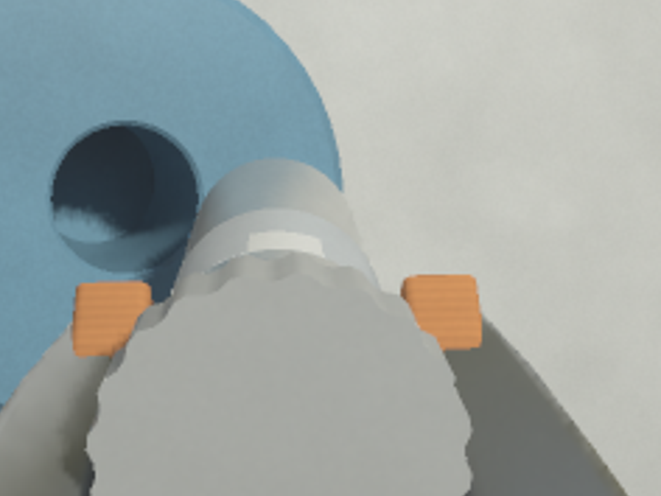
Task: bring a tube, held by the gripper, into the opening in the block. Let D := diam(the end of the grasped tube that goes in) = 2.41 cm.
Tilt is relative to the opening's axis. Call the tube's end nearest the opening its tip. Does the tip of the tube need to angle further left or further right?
Further left

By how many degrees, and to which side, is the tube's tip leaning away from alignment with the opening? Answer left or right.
16 degrees, right

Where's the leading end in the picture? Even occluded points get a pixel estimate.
[274, 237]

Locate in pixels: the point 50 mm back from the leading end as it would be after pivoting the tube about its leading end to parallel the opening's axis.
[397, 293]

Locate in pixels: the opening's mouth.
[126, 200]

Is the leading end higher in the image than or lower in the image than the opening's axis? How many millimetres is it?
Lower, 3.5 mm

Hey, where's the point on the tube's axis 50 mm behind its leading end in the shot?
[276, 322]

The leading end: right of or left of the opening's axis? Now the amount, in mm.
Right, 18.1 mm

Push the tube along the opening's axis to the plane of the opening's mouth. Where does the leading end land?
[233, 218]

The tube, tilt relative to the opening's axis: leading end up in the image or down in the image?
Up

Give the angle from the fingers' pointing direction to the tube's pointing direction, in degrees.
38 degrees

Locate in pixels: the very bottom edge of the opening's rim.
[128, 274]

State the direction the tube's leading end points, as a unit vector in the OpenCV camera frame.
[-0.01, -0.27, 0.96]
